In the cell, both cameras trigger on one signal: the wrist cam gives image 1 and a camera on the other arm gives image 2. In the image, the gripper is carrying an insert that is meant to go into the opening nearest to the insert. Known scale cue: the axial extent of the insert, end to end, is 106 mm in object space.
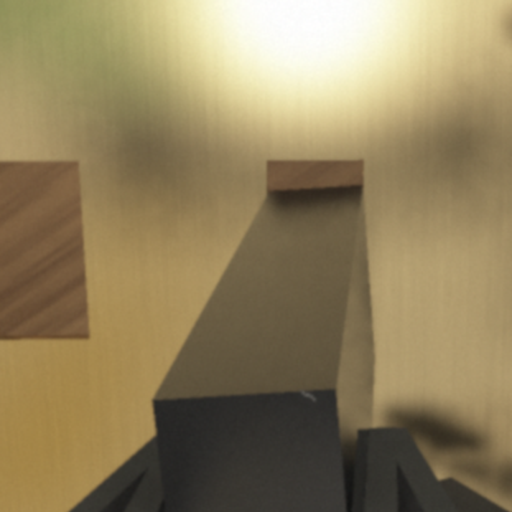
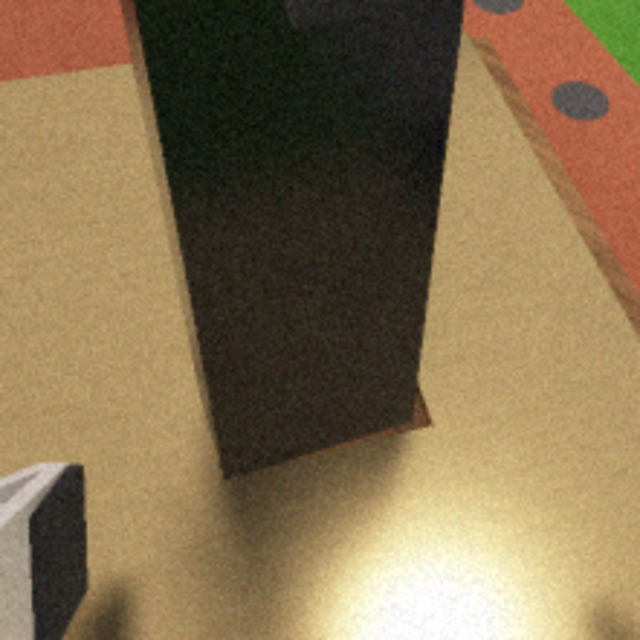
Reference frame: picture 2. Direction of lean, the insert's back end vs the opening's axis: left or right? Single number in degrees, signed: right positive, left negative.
-1

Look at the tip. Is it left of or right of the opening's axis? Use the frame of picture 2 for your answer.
left

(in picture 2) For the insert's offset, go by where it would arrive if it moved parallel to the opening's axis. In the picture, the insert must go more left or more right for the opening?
More right

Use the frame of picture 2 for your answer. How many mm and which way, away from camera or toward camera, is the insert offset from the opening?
2.2 mm toward the camera.

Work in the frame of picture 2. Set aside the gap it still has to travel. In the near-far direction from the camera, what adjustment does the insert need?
Move it farther from the camera.

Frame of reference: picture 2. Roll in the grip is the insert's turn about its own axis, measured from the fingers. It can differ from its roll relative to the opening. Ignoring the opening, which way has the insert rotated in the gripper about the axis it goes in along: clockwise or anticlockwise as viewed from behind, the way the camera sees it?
anticlockwise

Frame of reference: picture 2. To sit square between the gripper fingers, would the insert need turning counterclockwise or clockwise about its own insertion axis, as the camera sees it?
Clockwise

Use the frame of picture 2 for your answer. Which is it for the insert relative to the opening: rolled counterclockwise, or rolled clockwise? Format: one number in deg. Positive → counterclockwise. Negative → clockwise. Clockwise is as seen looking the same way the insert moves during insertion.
4

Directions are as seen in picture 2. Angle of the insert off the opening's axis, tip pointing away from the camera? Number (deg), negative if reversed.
-2

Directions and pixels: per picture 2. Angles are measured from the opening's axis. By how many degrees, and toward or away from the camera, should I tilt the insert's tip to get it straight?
2 degrees, away from the camera.

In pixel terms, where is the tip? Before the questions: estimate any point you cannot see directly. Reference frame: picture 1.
[323, 275]

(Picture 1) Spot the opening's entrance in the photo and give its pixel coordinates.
[316, 250]

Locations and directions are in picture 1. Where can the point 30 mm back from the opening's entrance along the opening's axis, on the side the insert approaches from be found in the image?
[313, 291]

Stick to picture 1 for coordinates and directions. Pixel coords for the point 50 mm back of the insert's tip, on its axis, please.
[303, 363]

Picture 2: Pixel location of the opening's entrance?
[327, 403]

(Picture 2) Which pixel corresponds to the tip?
[305, 408]

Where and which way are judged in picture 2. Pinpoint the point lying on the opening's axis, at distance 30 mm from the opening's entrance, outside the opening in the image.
[330, 294]

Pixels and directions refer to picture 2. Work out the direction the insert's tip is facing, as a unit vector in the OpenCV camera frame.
[-0.03, 0.66, 0.75]

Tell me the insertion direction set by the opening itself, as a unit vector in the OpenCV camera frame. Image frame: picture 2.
[-0.05, 0.63, 0.77]

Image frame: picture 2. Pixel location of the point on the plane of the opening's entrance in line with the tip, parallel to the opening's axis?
[305, 415]

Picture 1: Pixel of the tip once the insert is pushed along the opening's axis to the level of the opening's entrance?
[323, 272]

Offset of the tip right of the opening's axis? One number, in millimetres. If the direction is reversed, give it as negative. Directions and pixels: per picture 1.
1.2

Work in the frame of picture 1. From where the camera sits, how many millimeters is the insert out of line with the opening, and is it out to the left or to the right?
1.2 mm, to the right
